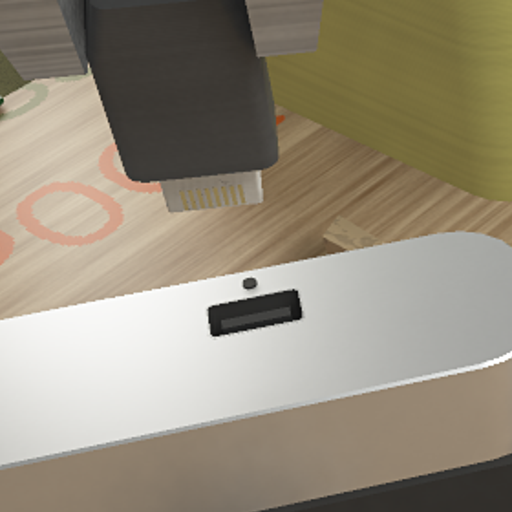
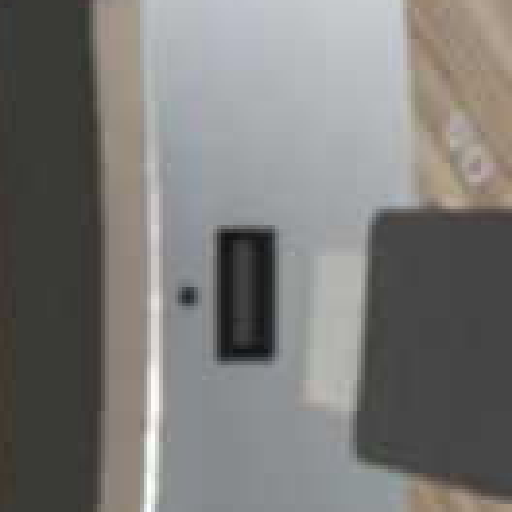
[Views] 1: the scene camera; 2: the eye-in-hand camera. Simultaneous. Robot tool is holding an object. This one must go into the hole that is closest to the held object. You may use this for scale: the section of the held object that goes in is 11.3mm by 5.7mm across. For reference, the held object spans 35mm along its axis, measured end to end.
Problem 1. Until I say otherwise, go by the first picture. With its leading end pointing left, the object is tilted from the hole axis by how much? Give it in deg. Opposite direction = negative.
0
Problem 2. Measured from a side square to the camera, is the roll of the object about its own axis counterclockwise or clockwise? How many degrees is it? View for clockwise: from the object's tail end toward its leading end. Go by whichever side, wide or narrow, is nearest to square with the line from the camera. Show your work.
Across its leading end, its midline runs from (167, 195) to (261, 185)
Square to the camera, that would run from (168, 201) to (260, 180)
So it's rolled about 8° clockwise
Final answer: clockwise, 8°
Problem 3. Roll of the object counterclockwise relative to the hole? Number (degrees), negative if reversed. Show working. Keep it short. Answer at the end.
Across its leading end, its midline runs from (167, 195) to (261, 185)
Matched to the hole, that would run from (168, 199) to (261, 182)
So it's rolled about 5° clockwise
Final answer: -5
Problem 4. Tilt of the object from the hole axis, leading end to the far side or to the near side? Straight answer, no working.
far side
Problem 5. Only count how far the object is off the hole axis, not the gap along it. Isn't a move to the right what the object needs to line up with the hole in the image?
Yes
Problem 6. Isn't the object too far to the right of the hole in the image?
No
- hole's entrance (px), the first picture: (254, 313)
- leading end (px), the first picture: (215, 190)
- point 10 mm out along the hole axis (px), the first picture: (239, 252)
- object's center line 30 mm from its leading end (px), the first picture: (166, 6)
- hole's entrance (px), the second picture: (246, 294)
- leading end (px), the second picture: (335, 328)
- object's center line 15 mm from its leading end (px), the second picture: (467, 345)
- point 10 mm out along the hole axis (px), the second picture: (288, 304)
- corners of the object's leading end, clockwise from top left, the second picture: (314, 250), (366, 255), (354, 404), (302, 403)
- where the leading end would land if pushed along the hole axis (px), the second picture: (246, 306)
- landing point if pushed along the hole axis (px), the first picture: (247, 314)
